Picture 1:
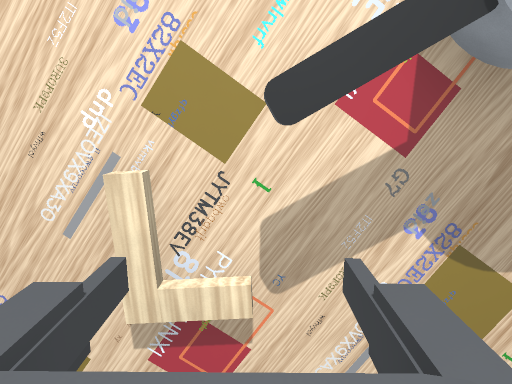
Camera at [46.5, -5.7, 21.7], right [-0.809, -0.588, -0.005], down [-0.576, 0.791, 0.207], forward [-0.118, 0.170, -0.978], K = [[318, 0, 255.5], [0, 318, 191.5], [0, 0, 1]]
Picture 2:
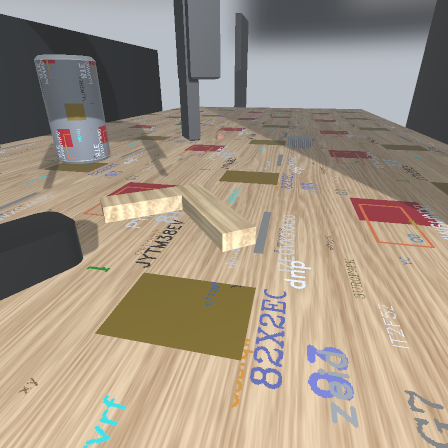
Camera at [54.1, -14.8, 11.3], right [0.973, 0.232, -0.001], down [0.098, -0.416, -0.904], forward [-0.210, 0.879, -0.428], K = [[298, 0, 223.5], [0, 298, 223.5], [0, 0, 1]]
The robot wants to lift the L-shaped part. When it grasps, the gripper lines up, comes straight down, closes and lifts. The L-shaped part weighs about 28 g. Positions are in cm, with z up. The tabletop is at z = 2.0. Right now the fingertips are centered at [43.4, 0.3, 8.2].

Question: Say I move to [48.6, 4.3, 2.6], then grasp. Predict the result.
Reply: It's held firmly, and lifts cleanly.

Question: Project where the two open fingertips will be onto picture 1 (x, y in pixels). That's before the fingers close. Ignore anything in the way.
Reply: [61, 234] and [216, 235]

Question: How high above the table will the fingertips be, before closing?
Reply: 0.6 cm

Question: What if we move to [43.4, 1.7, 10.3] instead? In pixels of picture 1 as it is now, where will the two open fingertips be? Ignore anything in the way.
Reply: [88, 322] and [334, 324]

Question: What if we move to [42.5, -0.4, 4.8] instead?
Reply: [172, 245] and [347, 245]

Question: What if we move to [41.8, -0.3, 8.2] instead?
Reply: [163, 282] and [377, 283]

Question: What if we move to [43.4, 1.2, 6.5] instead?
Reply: [132, 270] and [323, 271]
